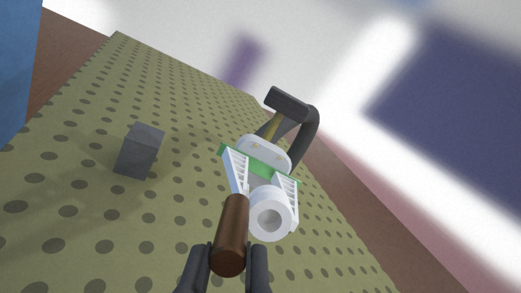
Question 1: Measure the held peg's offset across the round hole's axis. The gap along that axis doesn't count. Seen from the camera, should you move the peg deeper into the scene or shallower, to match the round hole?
Deeper
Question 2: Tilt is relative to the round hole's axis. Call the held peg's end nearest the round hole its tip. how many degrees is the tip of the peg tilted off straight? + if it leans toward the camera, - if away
+6°
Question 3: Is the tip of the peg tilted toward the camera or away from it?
toward
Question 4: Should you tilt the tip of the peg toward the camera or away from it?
away
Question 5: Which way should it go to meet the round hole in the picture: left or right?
Right
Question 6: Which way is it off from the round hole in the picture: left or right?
Left
